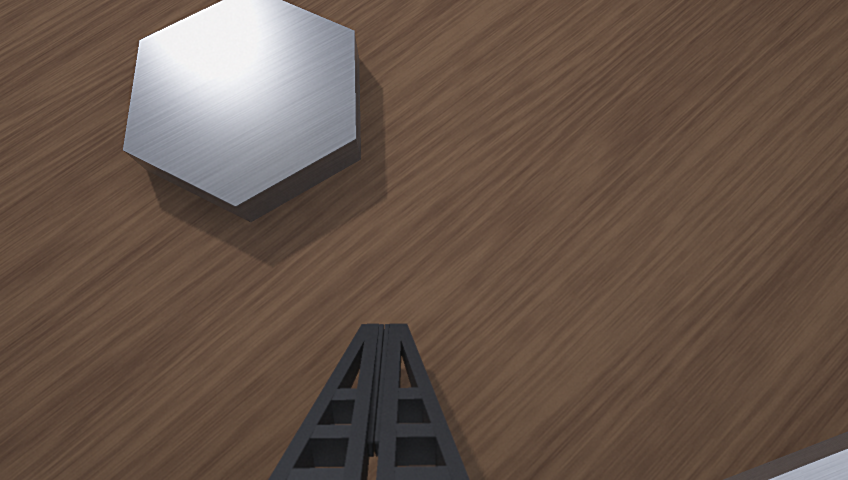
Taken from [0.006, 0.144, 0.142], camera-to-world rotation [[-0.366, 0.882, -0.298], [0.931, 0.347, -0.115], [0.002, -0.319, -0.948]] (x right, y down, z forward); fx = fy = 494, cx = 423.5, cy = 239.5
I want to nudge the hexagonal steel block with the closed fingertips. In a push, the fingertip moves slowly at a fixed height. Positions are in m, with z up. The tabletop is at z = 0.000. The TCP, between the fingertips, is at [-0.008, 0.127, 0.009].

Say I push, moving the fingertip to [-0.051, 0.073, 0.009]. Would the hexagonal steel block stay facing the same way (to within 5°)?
Yes.
